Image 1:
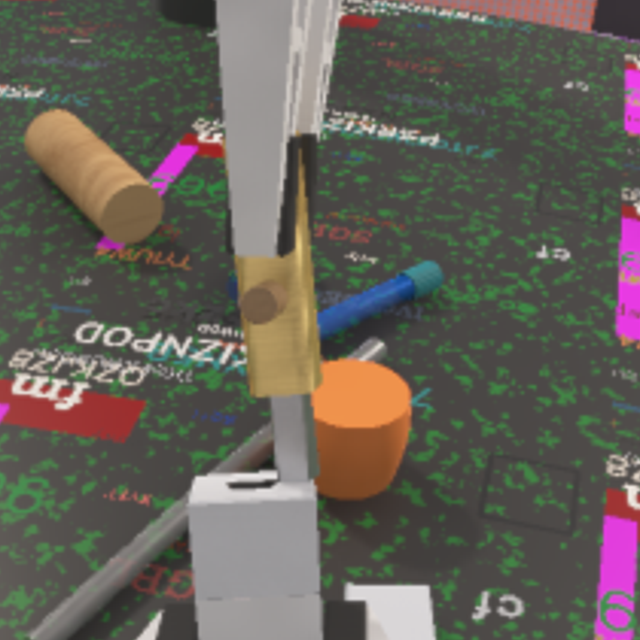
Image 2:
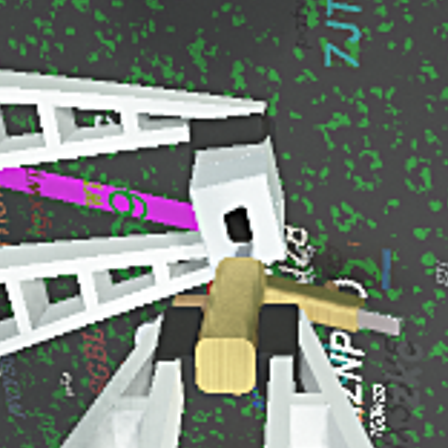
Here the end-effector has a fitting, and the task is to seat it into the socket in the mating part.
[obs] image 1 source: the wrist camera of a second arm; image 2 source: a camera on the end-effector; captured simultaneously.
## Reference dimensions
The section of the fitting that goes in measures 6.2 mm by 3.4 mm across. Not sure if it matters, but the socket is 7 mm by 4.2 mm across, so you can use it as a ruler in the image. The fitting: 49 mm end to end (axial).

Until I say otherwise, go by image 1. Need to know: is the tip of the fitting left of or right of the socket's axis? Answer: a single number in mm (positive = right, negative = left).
6.3

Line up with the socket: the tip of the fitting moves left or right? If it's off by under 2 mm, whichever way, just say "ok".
Left

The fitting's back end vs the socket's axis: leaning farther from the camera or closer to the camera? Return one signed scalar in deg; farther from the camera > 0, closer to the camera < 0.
-2

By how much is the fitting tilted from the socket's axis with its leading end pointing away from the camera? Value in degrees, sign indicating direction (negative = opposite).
2

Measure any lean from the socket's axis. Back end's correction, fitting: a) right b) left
a

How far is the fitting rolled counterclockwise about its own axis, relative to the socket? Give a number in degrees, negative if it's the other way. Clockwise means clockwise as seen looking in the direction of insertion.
-14

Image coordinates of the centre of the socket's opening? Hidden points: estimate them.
(252, 484)

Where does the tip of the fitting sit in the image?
(296, 478)

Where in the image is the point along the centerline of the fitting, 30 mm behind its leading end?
(274, 269)

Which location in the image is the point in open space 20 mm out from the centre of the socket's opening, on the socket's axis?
(244, 345)

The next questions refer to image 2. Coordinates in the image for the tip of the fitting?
(245, 256)

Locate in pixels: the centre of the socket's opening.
(238, 225)

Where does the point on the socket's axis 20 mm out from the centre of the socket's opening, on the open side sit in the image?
(235, 267)

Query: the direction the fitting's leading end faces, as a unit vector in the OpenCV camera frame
[-0.03, -0.43, 0.90]

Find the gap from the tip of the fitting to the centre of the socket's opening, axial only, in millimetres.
0.6 mm

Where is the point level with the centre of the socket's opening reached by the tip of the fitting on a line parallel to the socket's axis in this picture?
(245, 255)

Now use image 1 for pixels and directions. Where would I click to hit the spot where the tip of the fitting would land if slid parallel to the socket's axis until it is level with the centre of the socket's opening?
(297, 482)
